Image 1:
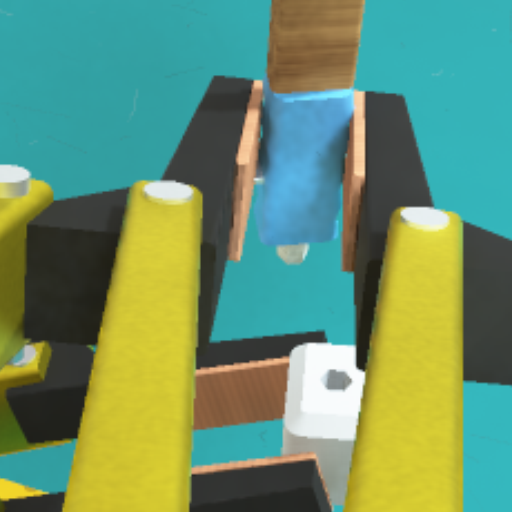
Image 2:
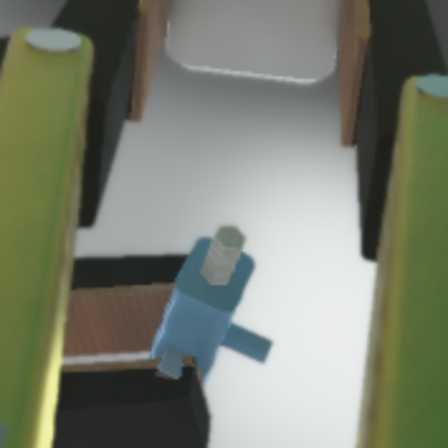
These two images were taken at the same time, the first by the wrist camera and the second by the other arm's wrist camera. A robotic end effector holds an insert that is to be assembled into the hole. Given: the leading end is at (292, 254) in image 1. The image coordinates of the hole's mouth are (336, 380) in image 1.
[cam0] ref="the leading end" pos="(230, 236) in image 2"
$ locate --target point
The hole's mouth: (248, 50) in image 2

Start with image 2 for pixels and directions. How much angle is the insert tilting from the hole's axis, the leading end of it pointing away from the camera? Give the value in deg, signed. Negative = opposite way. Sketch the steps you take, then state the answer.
Leading end at (230, 236)
20 mm back along its center line: (189, 341)
If it were straight, that would be at (216, 350)
The difference has a component of 3.8 px farther from the camera
At about 5.97 px/mm, that's 3.8 / 5.97 = 0.6 mm
Its tail end leans asin(0.6 / 20) = 2° that way, so its leading end points closer to the camera
So: -2
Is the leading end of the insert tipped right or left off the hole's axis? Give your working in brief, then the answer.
Leading end at (230, 236)
20 mm back along its center line: (189, 341)
If it were straight, that would be at (216, 350)
The difference has a component of 28.1 px left
At about 7.86 px/mm, that's 28.1 / 7.86 = 3.6 mm
Its tail end leans asin(3.6 / 20) = 10° that way, so its leading end points right
So: right
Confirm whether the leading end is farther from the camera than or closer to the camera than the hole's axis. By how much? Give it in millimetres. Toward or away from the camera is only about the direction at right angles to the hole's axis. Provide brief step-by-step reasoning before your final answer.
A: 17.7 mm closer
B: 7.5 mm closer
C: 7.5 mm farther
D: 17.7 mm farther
Image 2: leading end at (230, 236), hole at (248, 50)
Image 1: leading end at (292, 254), hole at (336, 380)
Let g be the gap along the axis, d the offset away from image 2's camera, and s the offset to the right in image 2
s ≈ 0.6 mm
In image 2 it looks 22.2 mm out along the axis: 0.79 g - 0.61 d = 22.2
In image 1 it looks -7.5 mm across the axis (right is positive): 1.0 d - 0.02 s = -7.5
Solving: g = 22.3 mm, d = -7.5 mm
So: B
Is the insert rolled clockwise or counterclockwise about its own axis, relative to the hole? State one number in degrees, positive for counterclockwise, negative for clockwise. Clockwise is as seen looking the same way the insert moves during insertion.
14
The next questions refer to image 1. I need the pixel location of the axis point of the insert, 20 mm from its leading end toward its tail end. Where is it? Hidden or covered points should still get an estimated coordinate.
(302, 150)
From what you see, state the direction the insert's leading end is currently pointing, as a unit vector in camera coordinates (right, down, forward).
[-0.10, 0.69, 0.72]
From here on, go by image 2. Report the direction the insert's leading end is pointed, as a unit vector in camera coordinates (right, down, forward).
[0.30, -0.74, -0.60]
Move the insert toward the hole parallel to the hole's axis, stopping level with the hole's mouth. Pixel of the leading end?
(248, 92)
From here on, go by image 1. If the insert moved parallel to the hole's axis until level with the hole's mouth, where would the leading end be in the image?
(285, 373)
